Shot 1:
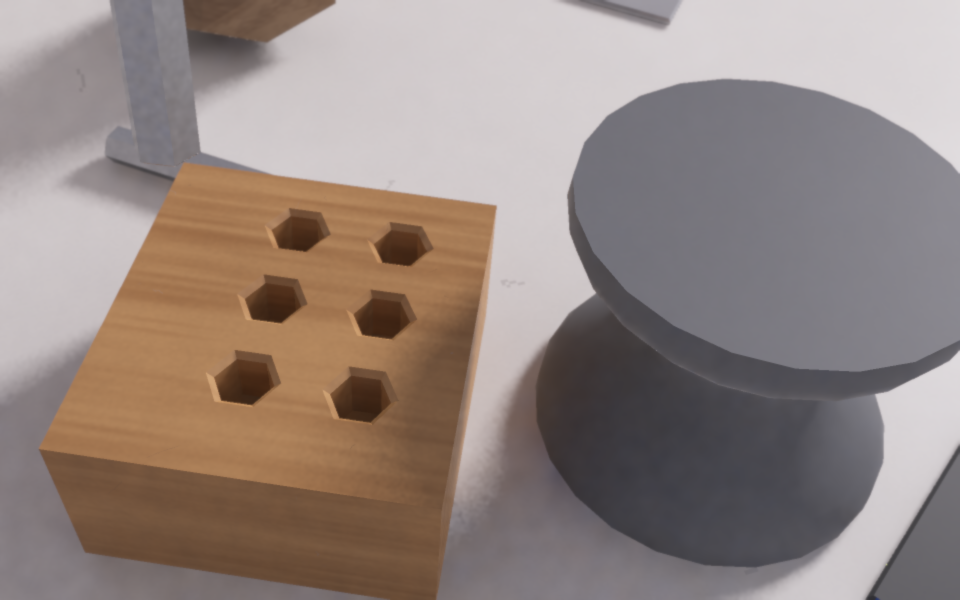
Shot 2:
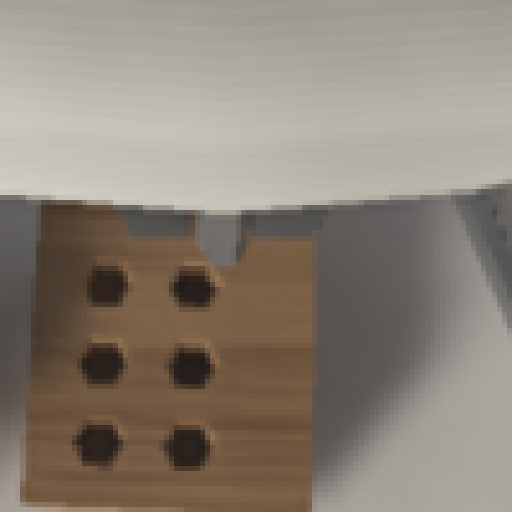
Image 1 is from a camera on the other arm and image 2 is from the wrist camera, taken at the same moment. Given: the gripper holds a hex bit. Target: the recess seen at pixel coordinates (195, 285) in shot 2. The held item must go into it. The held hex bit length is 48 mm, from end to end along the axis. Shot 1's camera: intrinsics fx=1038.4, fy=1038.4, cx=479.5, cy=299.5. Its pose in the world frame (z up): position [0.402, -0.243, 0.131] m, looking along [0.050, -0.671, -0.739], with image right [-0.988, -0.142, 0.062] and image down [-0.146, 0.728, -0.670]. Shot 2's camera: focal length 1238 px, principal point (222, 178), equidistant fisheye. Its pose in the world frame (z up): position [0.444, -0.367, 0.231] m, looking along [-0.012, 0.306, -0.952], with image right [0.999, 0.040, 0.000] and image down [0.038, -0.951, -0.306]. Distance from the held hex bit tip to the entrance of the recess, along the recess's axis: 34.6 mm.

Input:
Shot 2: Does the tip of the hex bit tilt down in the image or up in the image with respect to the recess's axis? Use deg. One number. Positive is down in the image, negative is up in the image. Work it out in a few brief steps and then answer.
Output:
Tip at (223, 246)
20 mm back along its center line: (222, 223)
If it were straight, that would be at (223, 206)
The difference has a component of 16.5 px down in the image
At about 7.52 px/mm, that's 16.5 / 7.52 = 2.2 mm
Its back end leans asin(2.2 / 20) = 6° that way, so its tip points up in the image
Final answer: -6
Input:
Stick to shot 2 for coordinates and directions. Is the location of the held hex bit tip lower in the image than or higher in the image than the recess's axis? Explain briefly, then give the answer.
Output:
Tip at (223, 246), recess at (195, 285)
Gap along the axis ≈ 34.6 mm
Pushed straight in, it lands at (223, 297)
Its miss has a component of 12.0 px down in the image
Scale that way ≈ 5.71 px/mm
Offset = 12.0 / 5.71 = 2.1 mm
Final answer: lower
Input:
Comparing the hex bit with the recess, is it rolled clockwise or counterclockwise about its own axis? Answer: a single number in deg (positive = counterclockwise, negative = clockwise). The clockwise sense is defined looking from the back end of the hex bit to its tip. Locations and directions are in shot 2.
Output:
2
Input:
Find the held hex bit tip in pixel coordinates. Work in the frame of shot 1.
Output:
(167, 151)
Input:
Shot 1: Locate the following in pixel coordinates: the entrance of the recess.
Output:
(243, 377)
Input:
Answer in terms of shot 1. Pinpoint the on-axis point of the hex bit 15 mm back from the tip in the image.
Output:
(148, 16)
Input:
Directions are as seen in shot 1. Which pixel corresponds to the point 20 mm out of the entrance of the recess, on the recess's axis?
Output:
(224, 268)
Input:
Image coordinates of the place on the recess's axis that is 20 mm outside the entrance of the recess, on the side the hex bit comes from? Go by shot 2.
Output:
(192, 256)
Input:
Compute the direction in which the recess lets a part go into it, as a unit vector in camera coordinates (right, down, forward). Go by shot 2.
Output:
[0.00, 0.31, 0.95]
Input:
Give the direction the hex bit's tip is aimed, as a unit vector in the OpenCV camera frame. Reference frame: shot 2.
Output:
[0.00, 0.20, 0.98]
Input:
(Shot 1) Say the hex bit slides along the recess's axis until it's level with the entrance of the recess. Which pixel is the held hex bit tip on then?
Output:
(211, 360)
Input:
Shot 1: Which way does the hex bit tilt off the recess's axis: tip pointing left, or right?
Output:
left
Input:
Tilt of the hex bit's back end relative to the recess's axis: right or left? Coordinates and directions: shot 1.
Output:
right
